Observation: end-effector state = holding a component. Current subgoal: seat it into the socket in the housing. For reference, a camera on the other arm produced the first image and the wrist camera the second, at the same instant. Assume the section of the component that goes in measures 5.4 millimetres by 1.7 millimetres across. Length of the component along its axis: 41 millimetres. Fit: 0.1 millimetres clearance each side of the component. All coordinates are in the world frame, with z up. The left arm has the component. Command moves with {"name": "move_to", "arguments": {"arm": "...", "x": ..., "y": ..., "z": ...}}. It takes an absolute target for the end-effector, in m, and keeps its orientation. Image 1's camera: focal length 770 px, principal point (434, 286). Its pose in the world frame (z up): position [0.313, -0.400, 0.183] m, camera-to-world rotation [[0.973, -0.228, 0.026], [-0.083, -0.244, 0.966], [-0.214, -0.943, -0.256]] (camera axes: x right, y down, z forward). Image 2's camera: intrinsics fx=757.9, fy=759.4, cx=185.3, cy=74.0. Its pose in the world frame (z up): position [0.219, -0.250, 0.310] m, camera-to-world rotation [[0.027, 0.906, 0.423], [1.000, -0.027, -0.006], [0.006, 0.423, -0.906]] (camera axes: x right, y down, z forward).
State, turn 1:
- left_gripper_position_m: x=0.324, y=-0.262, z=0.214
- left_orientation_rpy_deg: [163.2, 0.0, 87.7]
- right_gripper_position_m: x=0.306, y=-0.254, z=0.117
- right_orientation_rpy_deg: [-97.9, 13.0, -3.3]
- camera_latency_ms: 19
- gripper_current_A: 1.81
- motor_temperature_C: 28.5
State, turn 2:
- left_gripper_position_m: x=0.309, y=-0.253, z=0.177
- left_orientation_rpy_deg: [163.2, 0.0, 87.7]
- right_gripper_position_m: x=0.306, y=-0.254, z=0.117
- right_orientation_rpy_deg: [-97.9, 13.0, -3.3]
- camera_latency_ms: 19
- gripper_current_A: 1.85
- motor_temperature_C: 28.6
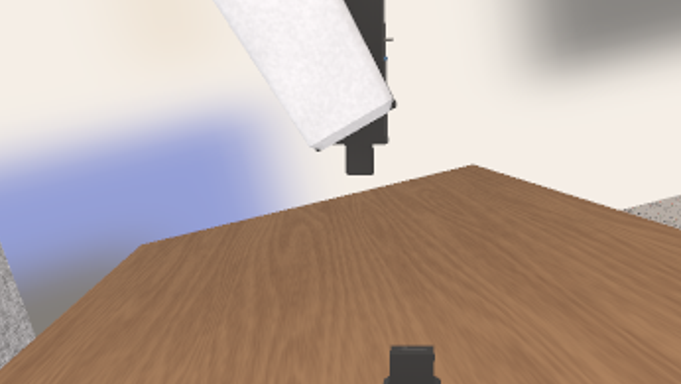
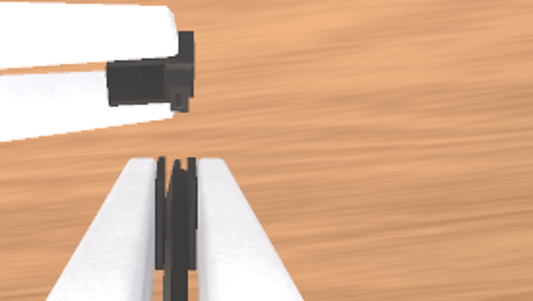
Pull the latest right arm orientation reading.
[-97.9, 13.0, -3.3]

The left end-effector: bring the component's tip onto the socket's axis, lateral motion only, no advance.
{"name": "move_to", "arguments": {"arm": "left", "x": 0.319, "y": -0.252, "z": 0.175}}

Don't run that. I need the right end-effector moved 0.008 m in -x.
{"name": "move_to", "arguments": {"arm": "right", "x": 0.298, "y": -0.254, "z": 0.117}}

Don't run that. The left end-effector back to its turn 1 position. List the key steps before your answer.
Now at x=0.309, y=-0.253, z=0.177
Move by x=0.015, y=-0.009, z=0.037
x: 0.309 + 0.015 = 0.324
y: -0.253 - 0.009 = -0.262
z: 0.177 + 0.037 = 0.214
So: {"name": "move_to", "arguments": {"arm": "left", "x": 0.324, "y": -0.262, "z": 0.214}}
